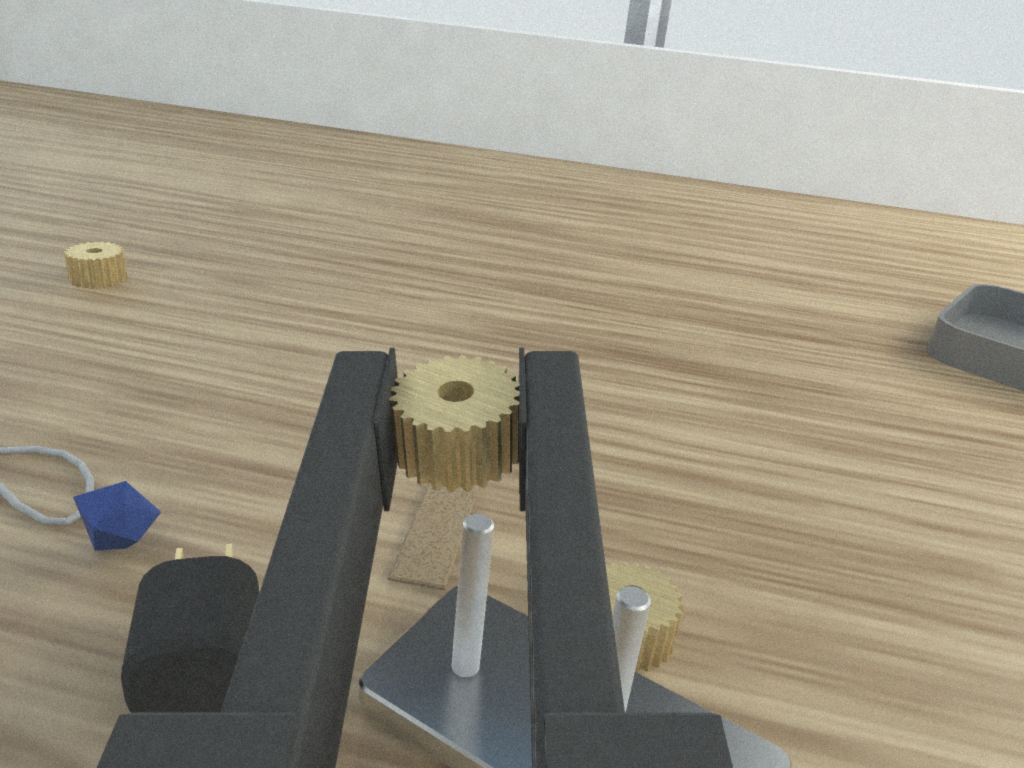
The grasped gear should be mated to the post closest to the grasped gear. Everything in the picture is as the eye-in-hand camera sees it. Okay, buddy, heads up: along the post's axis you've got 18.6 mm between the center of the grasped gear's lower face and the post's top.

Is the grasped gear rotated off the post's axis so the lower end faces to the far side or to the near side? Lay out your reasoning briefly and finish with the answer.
Lower end at (458, 449)
10 mm back along its center line: (456, 411)
If it were straight, that would be at (461, 408)
The difference has a component of 2.8 px to the near side
At about 2.46 px/mm, that's 2.8 / 2.46 = 1.1 mm
Its upper end leans asin(1.1 / 10) = 6° that way, so its lower end points to the far side
=> Far side
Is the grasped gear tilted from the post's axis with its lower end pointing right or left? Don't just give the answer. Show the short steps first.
Lower end at (458, 449)
10 mm back along its center line: (456, 411)
If it were straight, that would be at (461, 408)
The difference has a component of 4.3 px left
At about 4.87 px/mm, that's 4.3 / 4.87 = 0.9 mm
Its upper end leans asin(0.9 / 10) = 5° that way, so its lower end points right
=> Right
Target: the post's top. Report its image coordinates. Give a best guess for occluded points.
(478, 522)
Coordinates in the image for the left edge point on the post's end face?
(465, 521)
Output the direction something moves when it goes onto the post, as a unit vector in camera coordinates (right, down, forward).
[-0.09, 0.88, 0.47]
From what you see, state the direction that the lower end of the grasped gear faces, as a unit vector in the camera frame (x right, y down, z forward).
[0.00, 0.82, 0.57]
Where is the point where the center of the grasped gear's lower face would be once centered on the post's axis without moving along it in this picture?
(485, 452)
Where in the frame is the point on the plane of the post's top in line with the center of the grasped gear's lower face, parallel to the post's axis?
(453, 519)
